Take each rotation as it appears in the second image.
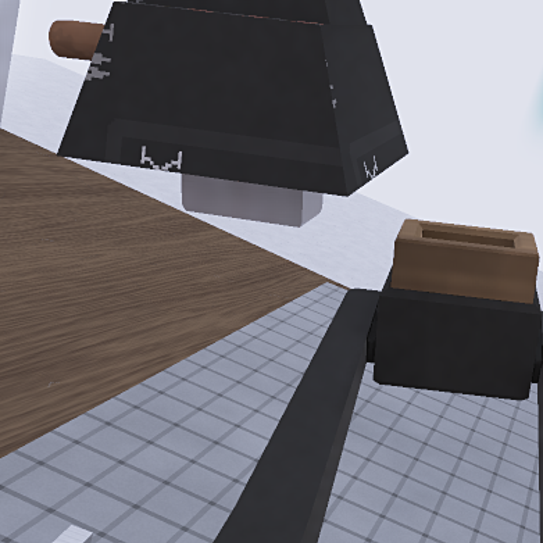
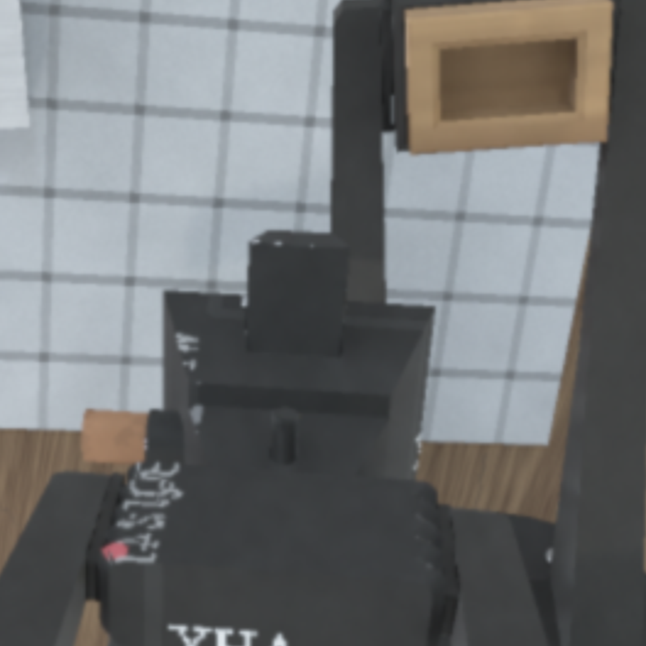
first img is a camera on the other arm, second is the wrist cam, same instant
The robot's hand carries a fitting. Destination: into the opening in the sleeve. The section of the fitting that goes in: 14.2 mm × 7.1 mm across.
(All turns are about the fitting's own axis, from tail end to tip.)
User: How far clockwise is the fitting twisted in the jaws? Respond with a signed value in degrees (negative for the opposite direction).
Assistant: -2
